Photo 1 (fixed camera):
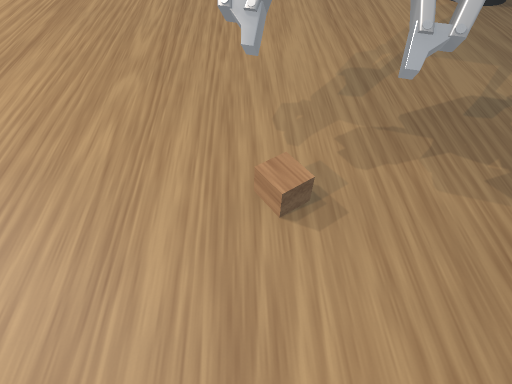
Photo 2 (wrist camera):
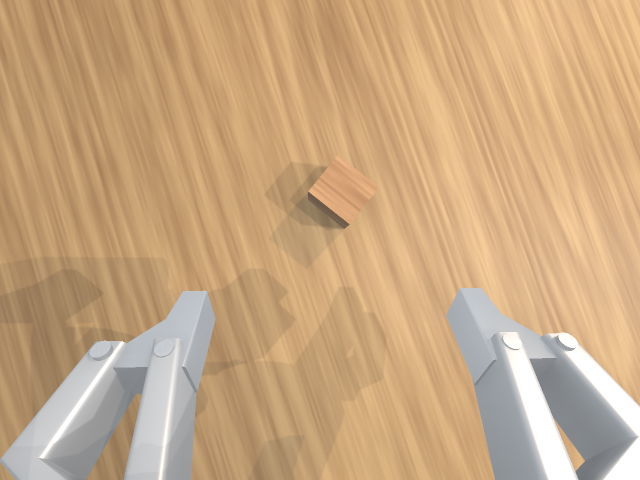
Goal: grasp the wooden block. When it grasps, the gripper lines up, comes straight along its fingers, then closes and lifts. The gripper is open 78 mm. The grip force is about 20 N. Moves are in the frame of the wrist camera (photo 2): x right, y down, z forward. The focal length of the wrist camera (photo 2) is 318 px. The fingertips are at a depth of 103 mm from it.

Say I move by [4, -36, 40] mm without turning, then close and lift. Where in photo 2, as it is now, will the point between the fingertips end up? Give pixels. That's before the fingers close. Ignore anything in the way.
[339, 205]

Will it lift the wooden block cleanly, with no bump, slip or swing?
No

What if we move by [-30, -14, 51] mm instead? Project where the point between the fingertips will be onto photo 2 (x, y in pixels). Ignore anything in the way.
[268, 253]

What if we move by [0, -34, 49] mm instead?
[329, 211]

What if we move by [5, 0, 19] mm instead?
[344, 294]

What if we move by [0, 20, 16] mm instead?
[332, 349]

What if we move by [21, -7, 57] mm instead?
[371, 268]

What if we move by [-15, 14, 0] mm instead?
[286, 347]

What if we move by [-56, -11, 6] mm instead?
[170, 267]
